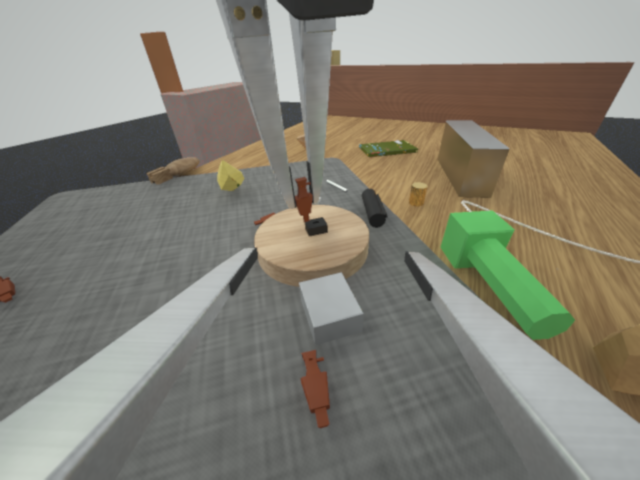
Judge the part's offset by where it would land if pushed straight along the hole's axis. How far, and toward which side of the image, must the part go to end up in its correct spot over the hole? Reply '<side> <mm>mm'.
right 8mm

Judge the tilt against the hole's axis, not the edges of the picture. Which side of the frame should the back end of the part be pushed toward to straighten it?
Right
